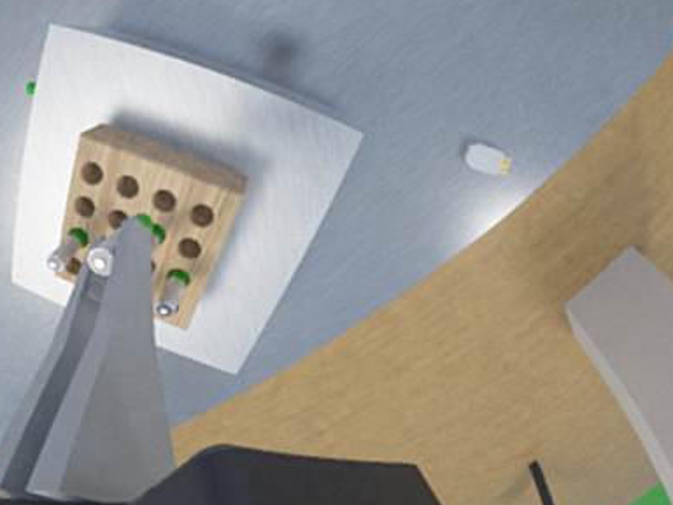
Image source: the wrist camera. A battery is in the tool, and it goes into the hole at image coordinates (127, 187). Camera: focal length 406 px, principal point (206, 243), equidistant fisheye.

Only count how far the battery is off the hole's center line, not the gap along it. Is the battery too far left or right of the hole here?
right
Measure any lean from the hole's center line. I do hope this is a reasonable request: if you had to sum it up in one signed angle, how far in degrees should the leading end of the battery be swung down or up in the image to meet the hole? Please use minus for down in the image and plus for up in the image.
+6°
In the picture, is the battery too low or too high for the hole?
It's too low in the picture.
